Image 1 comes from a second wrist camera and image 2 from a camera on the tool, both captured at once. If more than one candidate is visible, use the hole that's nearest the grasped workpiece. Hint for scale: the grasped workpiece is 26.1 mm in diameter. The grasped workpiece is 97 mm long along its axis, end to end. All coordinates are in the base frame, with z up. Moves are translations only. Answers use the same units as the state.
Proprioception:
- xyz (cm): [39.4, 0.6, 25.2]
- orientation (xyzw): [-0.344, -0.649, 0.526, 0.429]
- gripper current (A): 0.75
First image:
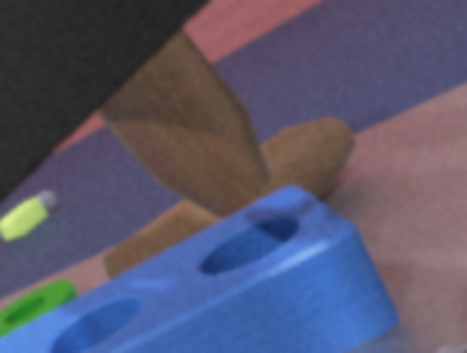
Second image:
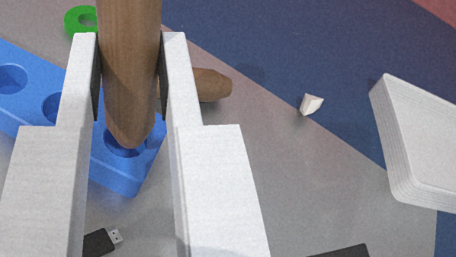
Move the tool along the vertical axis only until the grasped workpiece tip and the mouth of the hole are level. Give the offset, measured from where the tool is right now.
[0.0, 0.0, -1.4]
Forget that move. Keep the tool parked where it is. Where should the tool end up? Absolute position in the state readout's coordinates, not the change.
[39.4, 0.6, 25.2]
